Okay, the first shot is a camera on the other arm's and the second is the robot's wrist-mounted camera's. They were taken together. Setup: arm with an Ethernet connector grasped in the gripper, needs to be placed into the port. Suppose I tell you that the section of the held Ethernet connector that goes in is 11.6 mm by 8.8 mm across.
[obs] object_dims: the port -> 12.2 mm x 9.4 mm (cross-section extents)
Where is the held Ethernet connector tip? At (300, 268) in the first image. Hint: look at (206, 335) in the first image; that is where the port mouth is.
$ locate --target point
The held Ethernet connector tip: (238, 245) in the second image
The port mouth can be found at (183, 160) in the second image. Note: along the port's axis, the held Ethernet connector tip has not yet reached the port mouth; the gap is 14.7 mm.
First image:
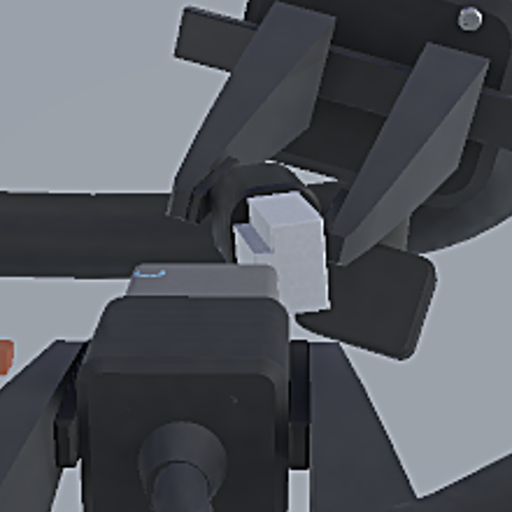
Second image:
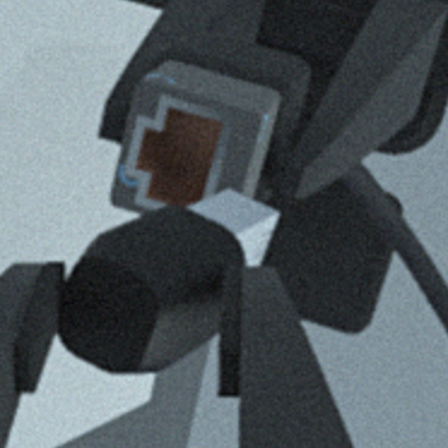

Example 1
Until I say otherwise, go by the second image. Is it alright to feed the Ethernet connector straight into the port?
Not yet. Tilt the Ethernet connector's back end 12° to the right and 3° toward the bottom of the picture, pivoting on its leading end. Roll it 5° anticlockwise, as seen from its back end. Move the Ethernet connector 9.5 mm to the left and 6.3 mm toward the top of the picture. Then guide it straight in.
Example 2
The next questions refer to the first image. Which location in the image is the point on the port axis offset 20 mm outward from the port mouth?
(215, 285)
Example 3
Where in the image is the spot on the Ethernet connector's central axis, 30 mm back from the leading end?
(254, 210)
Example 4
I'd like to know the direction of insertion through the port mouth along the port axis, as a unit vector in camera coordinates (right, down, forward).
[-0.04, 0.38, -0.93]
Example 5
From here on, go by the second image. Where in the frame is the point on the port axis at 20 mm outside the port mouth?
(147, 198)
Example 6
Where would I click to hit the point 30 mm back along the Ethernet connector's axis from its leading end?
(125, 305)
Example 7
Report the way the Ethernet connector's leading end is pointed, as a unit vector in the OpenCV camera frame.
[0.41, -0.26, 0.87]
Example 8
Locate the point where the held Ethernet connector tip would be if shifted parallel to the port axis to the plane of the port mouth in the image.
(258, 213)
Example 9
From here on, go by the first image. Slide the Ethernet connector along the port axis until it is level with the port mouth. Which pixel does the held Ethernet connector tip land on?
(300, 303)
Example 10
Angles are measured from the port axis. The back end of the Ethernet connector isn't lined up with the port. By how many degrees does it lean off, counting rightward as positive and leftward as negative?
-12°
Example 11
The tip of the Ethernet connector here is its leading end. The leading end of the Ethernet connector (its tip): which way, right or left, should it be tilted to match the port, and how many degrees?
Left, 12°
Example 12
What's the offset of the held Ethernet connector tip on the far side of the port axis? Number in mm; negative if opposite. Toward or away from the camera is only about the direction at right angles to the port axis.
-4.8
